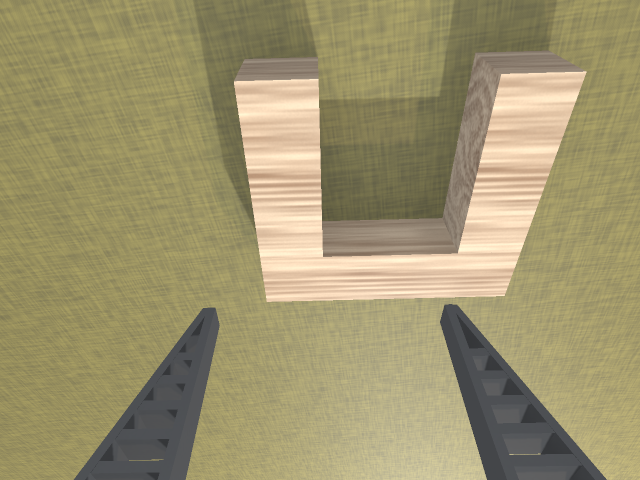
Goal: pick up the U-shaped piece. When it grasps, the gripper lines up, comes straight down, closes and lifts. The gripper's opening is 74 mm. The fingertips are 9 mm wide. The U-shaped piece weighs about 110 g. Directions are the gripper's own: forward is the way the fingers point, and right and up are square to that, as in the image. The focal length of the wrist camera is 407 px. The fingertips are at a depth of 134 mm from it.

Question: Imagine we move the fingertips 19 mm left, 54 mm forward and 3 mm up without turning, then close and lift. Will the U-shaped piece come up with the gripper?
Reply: Yes

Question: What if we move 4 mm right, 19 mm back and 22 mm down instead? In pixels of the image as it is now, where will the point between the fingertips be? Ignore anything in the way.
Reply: (342, 402)

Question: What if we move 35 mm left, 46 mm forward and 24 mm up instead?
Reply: (234, 182)

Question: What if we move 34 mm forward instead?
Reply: (327, 248)

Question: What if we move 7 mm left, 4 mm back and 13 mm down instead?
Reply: (310, 351)

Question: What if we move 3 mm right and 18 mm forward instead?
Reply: (337, 277)

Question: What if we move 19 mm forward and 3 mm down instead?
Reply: (328, 282)

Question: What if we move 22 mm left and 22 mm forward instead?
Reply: (269, 269)

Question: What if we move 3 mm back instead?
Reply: (330, 322)
